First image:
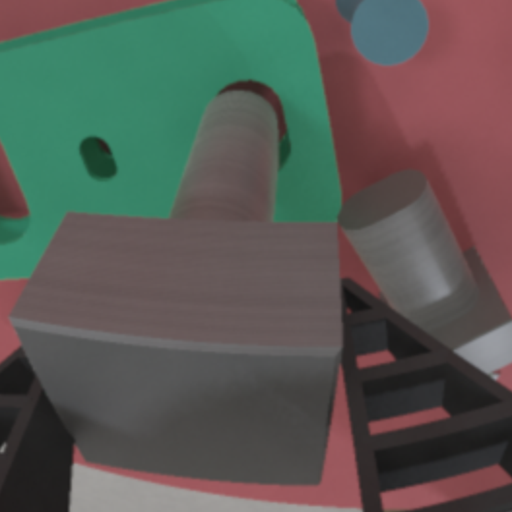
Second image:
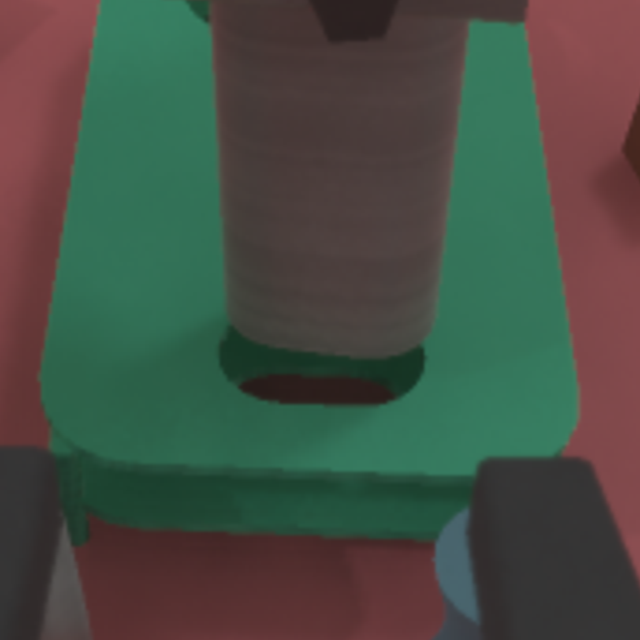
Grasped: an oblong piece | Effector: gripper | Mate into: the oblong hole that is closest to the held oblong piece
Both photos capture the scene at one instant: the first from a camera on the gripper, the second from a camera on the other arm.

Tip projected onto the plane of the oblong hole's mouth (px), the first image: (241, 130)
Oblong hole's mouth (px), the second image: (321, 353)

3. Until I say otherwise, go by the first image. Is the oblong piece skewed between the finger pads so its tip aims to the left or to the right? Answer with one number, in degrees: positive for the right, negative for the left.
6

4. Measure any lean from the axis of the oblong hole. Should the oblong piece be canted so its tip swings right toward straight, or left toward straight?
Left

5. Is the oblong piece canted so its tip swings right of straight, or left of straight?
Right

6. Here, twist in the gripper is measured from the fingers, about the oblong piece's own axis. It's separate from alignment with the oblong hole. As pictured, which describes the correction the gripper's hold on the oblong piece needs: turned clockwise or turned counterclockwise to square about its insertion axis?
It needs to be turned counterclockwise.

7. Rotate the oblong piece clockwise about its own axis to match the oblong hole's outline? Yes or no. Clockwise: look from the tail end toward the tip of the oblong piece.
No

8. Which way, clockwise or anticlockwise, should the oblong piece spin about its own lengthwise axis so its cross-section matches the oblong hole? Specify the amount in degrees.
Anticlockwise, 10°
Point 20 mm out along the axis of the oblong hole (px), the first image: (251, 160)
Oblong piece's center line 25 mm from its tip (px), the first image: (232, 188)
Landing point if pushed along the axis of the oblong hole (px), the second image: (326, 340)
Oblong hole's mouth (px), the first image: (251, 131)
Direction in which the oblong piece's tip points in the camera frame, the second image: [0.04, 0.65, 0.76]

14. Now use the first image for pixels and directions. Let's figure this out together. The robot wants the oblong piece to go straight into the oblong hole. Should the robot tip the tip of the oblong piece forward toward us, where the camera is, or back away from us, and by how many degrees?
Back away from us, 4 degrees.
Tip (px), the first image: (241, 142)
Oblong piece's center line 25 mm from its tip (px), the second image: (333, 190)
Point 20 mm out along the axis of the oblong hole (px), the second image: (329, 275)
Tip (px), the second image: (329, 307)
